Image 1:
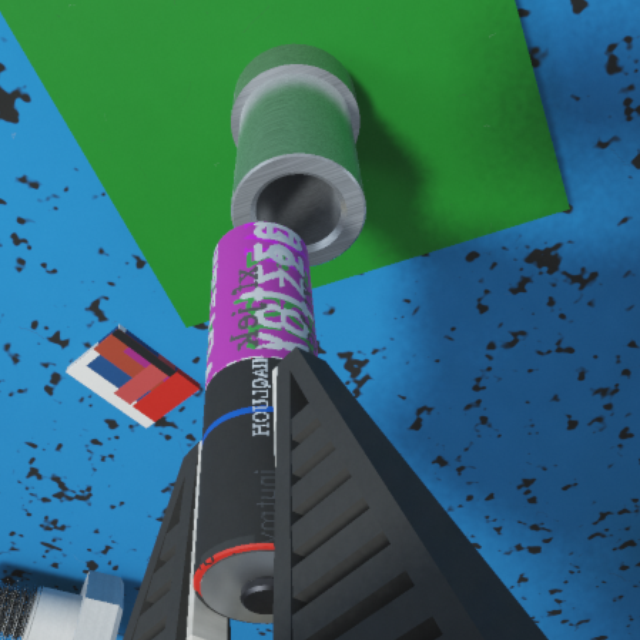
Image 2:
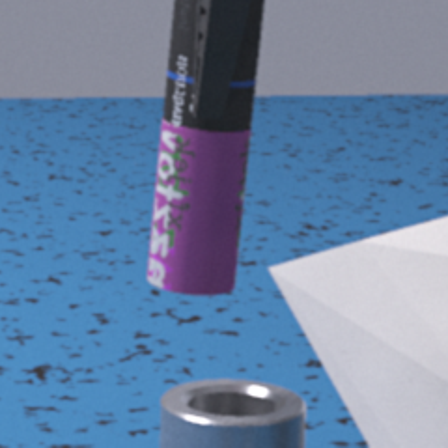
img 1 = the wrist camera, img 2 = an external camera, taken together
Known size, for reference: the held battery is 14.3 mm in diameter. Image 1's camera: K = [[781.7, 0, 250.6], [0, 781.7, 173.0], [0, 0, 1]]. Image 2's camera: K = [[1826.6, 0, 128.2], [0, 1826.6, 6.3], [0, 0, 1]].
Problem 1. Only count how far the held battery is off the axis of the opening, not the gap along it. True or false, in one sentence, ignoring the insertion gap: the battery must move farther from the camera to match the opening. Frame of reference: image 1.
True, it must move farther from the camera.
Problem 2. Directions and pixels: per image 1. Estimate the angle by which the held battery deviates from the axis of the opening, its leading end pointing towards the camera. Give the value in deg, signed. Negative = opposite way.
4.0
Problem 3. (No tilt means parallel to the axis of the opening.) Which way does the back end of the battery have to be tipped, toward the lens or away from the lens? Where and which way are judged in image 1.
Toward the lens
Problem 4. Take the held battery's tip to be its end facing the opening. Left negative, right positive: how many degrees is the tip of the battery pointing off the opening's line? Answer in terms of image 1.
-1.9°
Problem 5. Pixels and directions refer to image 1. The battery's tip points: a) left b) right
a
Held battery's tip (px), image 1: [260, 258]
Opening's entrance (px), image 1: [298, 214]
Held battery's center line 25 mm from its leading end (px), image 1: [263, 387]
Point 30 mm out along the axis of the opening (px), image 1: [302, 328]
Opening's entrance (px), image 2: [233, 400]
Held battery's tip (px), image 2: [190, 284]
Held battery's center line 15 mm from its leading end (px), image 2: [200, 193]
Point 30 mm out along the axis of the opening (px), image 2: [238, 218]
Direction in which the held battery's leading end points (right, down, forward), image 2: [-0.09, 0.99, 0.13]
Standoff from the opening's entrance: 1.93 cm
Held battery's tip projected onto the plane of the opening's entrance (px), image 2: [187, 400]
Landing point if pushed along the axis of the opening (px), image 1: [263, 192]
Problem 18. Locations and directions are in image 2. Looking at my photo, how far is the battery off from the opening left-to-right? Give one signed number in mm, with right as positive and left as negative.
-7.3 mm
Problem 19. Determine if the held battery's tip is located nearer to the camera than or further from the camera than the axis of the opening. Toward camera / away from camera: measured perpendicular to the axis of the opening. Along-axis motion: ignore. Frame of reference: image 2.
Nearer
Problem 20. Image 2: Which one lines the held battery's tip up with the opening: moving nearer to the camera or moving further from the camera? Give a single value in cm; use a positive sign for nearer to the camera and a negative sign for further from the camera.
-0.11
